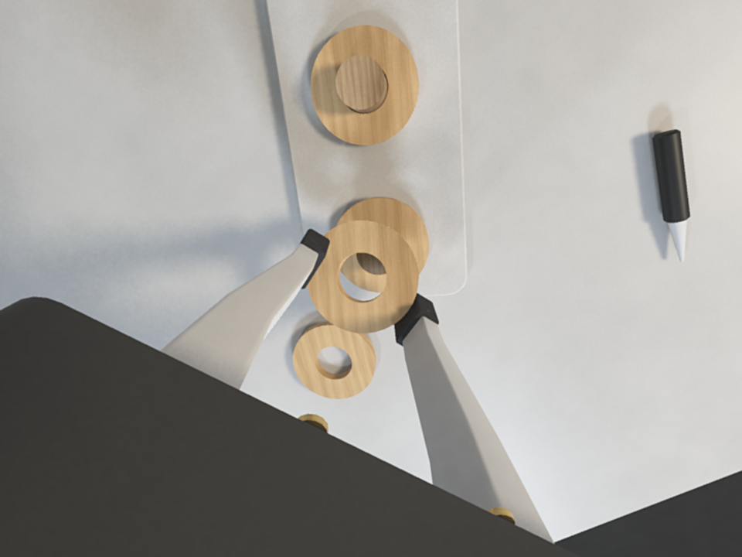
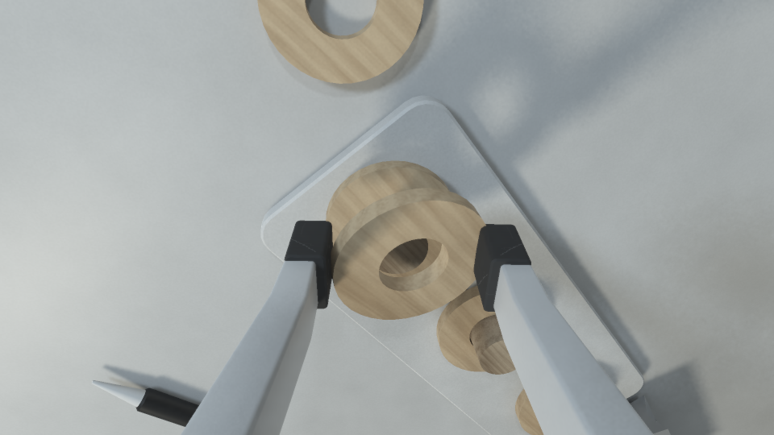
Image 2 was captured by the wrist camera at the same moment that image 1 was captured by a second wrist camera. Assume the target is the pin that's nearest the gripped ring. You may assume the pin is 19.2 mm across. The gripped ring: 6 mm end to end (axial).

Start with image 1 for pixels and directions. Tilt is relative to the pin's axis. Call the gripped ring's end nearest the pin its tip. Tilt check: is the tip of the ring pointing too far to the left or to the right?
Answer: right
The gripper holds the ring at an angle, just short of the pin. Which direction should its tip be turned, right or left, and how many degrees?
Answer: Left, 5 degrees
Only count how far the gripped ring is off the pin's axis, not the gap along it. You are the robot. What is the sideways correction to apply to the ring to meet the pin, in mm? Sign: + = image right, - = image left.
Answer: +2.5 mm
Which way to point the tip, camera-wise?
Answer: Toward the camera.
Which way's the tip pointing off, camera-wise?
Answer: Away from the camera.
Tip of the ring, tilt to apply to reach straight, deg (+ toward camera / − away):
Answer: 10°
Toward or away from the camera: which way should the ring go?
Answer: Toward the camera
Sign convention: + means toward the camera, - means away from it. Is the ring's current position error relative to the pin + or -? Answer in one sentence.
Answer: The error is -.
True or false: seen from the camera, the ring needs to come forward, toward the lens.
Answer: True
